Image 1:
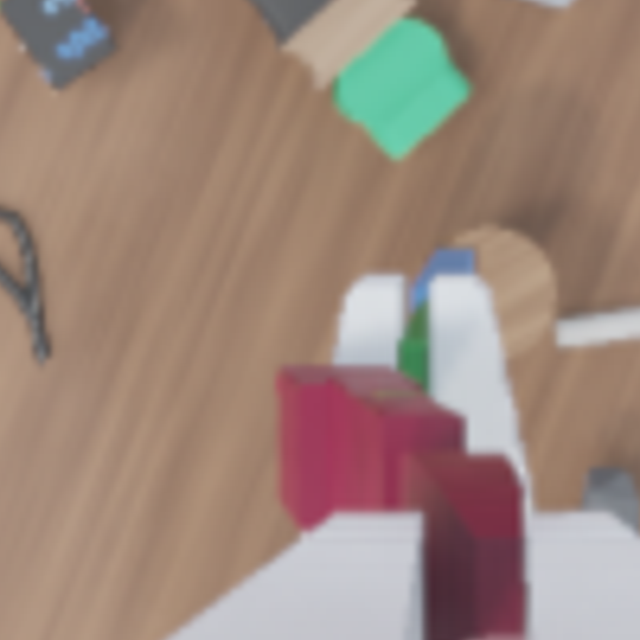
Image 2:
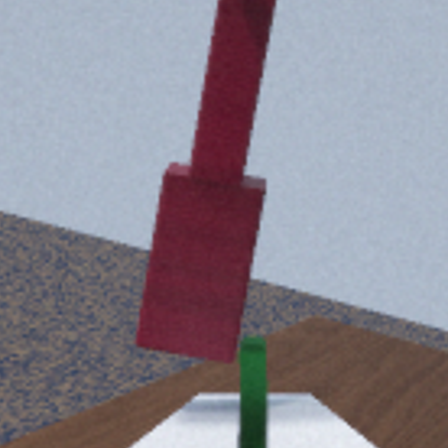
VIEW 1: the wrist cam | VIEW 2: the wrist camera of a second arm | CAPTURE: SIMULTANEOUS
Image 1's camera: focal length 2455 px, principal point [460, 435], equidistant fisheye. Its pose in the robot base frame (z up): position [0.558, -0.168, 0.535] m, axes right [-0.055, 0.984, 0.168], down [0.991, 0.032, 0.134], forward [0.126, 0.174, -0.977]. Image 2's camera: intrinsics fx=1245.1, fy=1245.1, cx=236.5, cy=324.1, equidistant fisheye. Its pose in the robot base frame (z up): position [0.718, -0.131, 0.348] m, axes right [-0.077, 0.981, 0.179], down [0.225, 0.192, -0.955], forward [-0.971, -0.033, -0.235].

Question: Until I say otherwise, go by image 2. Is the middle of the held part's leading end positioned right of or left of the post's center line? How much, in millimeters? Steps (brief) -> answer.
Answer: Leading end at [187, 342], post at [253, 340]
Gap along the axis ≈ 1.2 mm
Pushed straight on, it lands at [187, 353]
Its miss has a component of 65.8 px left
Scale that way ≈ 8.93 px/mm
Offset = 65.8 / 8.93 = 7.4 mm
So: left, 7.4 mm

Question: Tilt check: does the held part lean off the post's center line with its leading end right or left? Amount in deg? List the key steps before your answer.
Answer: Leading end at [187, 342]
30 mm back along its center line: [235, 71]
If it were straight, that would be at [181, 66]
The difference has a component of 53.6 px right
At about 9.45 px/mm, that's 53.6 / 9.45 = 5.7 mm
Its back end leans asin(5.7 / 30) = 11° that way, so its leading end points left
So: left, 11°

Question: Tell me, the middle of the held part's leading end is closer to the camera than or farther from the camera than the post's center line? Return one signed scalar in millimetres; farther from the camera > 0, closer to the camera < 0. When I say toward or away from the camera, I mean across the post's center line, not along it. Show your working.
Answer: Leading end at [187, 342], post at [253, 340]
Gap along the axis ≈ 1.2 mm
Pushed straight on, it lands at [187, 353]
Its miss has a component of 11.7 px closer to the camera
Scale that way ≈ 2.16 px/mm
Offset = 11.7 / 2.16 = 5.4 mm
So: -5.4

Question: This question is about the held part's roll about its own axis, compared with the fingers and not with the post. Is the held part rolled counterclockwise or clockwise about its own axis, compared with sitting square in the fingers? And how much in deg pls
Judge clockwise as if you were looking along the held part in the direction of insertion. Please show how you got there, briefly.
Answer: Across its leading end, its midline runs from [139, 333] to [235, 351]
Square in the fingers, that would run from [139, 333] to [235, 351]
So it's rolled about 0°
So: 0°

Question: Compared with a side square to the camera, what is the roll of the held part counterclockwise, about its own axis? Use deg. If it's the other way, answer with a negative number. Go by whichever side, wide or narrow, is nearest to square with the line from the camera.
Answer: -1
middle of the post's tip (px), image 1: [413, 370]
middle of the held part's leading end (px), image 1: [335, 434]
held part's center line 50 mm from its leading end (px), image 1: [415, 508]
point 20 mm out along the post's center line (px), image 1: [403, 394]
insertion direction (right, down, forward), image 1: [0.02, -0.13, 0.99]
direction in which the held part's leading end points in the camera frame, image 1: [-0.17, -0.11, 0.98]
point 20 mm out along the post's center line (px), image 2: [251, 165]
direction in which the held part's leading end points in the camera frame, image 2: [-0.18, 0.96, 0.21]
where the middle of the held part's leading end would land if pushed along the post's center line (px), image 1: [336, 432]
